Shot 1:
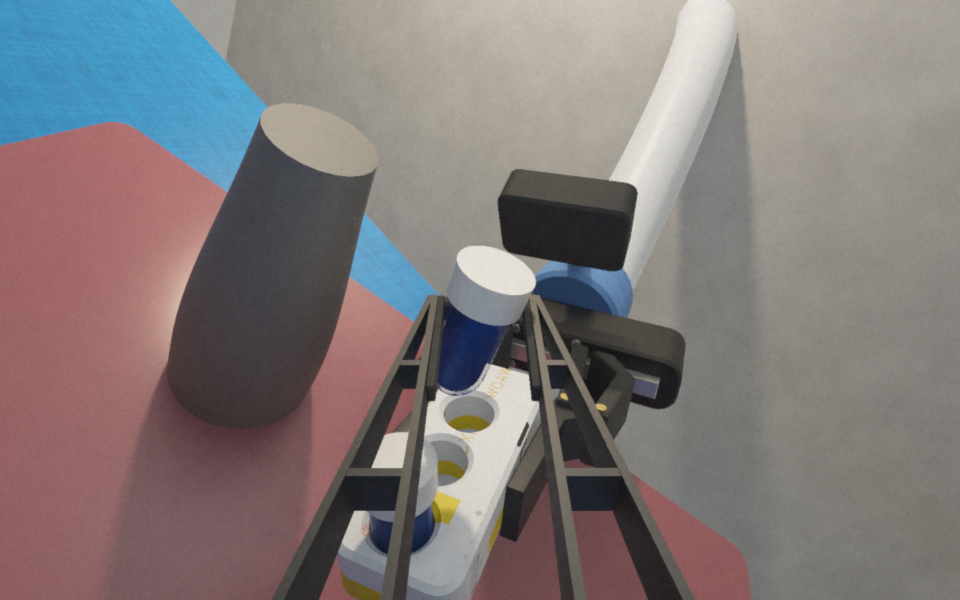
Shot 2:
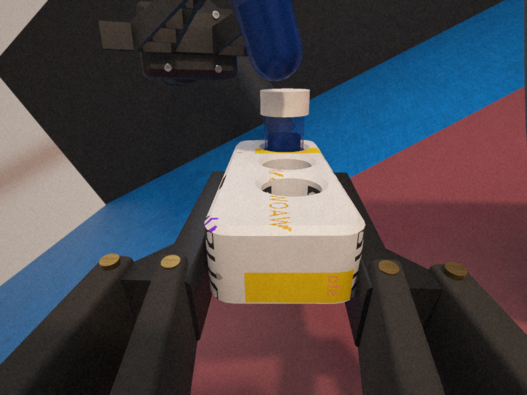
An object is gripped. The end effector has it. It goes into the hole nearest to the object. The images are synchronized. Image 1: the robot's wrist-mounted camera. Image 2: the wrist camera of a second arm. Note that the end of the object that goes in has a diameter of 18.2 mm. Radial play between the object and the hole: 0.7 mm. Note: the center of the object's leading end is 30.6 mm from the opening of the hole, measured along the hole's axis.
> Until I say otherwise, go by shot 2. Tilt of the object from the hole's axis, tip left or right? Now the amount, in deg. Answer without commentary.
Right, 17 degrees
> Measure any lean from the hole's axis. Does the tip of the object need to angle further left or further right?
Further left
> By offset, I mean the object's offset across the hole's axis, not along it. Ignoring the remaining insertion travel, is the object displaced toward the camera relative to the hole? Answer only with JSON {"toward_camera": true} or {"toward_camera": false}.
{"toward_camera": true}
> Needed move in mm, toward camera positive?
-3 mm
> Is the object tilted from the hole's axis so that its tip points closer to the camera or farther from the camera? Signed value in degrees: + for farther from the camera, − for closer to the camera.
3
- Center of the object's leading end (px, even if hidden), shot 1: (449,385)
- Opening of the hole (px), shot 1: (439,458)
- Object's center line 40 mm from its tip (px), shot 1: (490,283)
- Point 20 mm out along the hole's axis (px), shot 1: (438,414)
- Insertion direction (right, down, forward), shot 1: [-0.03, 0.86, 0.51]
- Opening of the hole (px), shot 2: (287,161)
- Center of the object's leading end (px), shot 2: (282,79)
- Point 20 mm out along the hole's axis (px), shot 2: (288,109)
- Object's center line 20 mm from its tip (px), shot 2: (265,16)
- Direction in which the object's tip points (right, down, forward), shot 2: [0.30, 0.86, 0.40]
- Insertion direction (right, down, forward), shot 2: [0.01, 0.92, 0.39]
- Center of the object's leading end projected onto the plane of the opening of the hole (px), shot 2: (281,163)
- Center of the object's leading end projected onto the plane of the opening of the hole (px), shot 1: (449,454)
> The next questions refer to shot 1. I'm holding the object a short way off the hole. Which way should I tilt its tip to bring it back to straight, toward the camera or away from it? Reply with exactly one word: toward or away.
toward
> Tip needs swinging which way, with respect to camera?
Toward the camera.
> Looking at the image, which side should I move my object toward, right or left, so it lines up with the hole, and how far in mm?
Left, 3 mm
